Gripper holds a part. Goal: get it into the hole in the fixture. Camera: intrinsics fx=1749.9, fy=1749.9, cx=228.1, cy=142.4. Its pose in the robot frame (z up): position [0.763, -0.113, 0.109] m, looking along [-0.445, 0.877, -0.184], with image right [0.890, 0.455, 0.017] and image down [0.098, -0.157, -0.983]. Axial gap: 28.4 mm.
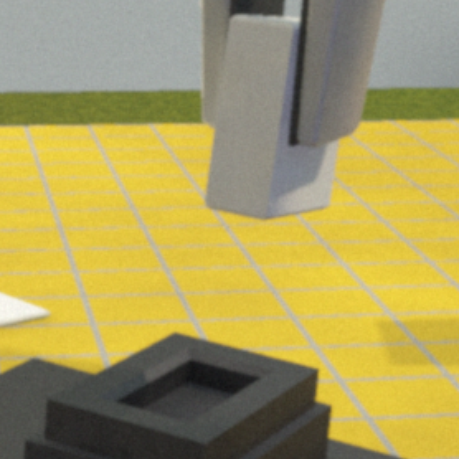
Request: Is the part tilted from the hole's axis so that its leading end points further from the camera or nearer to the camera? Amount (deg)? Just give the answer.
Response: Nearer, 6 degrees

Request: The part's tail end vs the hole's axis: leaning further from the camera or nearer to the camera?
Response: Further

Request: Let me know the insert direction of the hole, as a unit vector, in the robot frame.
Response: [-0.08, 0.00, -1.00]

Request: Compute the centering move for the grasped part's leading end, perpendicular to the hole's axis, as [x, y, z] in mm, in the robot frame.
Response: [-8.8, -3.1, 0.7]

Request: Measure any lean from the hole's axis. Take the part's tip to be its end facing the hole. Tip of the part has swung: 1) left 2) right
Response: 1

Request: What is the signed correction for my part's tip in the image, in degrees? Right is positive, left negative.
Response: 3°

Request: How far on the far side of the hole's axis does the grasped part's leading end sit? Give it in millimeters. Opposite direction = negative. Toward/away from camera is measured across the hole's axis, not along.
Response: -1.0

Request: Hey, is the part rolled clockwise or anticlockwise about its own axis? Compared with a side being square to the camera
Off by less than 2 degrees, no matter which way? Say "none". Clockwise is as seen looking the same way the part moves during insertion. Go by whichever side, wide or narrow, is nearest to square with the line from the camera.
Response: Clockwise

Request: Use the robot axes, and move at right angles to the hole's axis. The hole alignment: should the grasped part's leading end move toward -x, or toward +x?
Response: -x

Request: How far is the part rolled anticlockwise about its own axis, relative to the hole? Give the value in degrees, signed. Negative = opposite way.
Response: 0

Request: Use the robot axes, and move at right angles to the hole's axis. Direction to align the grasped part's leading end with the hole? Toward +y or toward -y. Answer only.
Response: -y
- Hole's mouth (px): [189, 383]
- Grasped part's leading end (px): [268, 209]
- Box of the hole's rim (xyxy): [109, 351, 263, 418]
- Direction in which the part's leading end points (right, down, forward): [-0.14, 0.98, 0.11]
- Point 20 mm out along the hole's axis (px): [200, 256]
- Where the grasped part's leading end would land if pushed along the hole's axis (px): [250, 391]
